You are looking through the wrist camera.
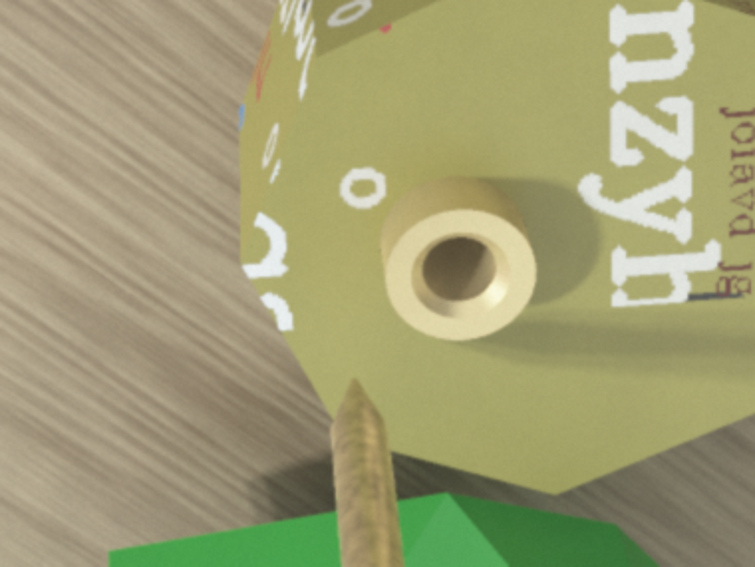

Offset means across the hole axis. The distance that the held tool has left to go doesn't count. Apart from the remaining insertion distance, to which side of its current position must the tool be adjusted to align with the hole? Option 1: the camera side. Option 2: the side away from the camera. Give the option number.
1
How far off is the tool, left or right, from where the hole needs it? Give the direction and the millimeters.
11 mm left
